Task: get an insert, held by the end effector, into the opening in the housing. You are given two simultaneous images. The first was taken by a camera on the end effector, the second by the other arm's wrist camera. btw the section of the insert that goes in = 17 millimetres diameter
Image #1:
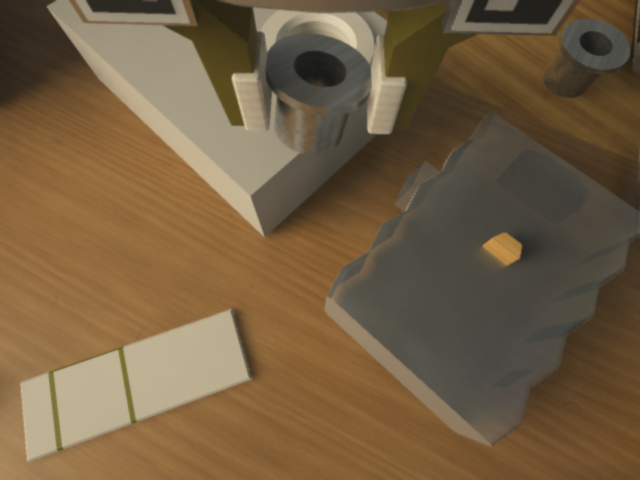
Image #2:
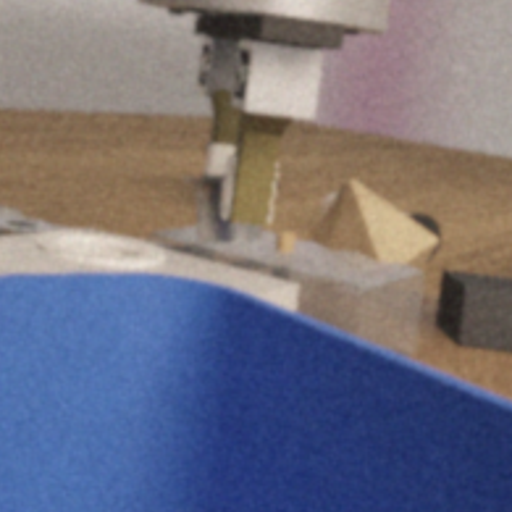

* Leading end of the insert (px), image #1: (308, 128)
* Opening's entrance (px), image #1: (316, 42)
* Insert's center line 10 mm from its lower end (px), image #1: (315, 95)
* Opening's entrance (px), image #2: (100, 245)
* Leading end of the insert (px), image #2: (230, 240)
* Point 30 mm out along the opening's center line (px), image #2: (116, 130)
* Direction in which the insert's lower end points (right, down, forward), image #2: [0.04, 0.99, -0.16]
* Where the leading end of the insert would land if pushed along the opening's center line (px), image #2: (227, 259)
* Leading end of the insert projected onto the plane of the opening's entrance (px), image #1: (308, 140)
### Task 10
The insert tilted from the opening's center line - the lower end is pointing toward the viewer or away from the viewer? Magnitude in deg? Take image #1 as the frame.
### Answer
Toward, 8.8°
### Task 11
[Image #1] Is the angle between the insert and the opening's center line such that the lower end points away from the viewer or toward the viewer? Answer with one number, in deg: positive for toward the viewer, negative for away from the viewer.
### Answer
8.8
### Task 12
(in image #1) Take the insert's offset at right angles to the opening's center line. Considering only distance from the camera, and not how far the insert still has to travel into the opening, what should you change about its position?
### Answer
Move it farther from the camera
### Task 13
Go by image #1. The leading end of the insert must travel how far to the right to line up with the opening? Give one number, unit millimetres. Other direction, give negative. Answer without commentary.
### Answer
2.1
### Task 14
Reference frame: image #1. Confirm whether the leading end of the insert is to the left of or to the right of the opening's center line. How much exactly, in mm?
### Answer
Left, 2.1 mm
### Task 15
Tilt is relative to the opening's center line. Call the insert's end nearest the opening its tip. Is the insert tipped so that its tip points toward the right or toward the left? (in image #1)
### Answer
Its tip points toward the left.
